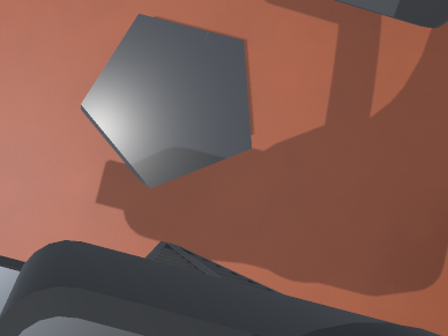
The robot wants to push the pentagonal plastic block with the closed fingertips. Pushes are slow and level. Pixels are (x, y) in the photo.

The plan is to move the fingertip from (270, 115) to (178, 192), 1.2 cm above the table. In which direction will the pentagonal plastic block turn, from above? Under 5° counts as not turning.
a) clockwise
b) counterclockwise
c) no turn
a
